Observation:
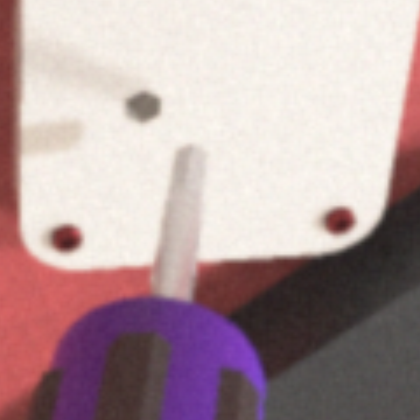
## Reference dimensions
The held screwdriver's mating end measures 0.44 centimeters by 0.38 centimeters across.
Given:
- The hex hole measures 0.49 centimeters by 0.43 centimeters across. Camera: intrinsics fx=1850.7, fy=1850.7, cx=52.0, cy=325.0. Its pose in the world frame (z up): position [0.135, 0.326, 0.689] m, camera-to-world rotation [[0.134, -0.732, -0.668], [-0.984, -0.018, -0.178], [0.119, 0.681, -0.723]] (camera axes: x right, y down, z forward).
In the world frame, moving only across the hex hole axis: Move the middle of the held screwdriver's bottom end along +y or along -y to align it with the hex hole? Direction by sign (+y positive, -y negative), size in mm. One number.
4.2

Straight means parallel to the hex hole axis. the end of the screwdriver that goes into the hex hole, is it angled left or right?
right

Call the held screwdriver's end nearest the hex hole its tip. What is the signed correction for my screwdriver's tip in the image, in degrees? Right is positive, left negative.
-12.6°

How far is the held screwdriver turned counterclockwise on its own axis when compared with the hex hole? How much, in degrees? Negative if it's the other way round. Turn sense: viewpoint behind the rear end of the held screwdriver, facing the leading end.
0.0
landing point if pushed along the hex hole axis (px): (178, 109)

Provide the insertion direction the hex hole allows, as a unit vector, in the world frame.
[0.00, 0.00, -1.00]

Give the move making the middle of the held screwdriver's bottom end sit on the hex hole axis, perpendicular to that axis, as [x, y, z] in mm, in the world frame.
[0.0, 4.2, 0.0]
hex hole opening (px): (143, 107)

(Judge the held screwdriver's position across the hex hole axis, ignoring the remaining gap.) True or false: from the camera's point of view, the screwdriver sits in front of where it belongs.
False

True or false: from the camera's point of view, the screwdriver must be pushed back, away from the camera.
False

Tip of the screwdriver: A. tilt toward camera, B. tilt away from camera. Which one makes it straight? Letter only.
A

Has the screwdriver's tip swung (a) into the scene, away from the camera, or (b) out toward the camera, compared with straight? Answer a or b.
a
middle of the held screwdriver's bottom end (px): (191, 158)
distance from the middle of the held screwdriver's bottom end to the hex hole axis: 4.2 mm
